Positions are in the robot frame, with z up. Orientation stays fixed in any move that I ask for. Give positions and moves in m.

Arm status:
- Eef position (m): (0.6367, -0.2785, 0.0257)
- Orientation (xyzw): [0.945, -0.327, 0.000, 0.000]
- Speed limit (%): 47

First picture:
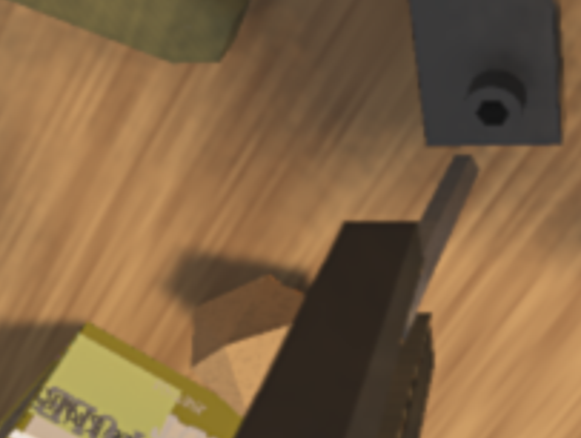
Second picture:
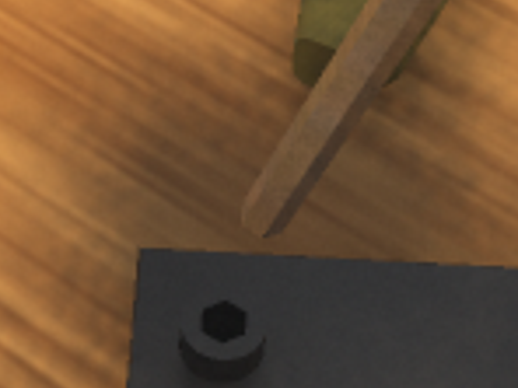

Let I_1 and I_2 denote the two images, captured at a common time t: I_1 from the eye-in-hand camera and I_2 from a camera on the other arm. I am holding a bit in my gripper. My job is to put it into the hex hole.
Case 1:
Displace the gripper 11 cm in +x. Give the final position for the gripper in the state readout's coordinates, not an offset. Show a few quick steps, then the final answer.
Now at (0.6367, -0.2785, 0.0257)
Move by (0.1100, 0.0000, 0.0000)
x: 0.6367 + 0.1100 = 0.7467
y: -0.2785 + 0.0000 = -0.2785
z: 0.0257 + 0.0000 = 0.0257
Final answer: (0.7467, -0.2785, 0.0257)
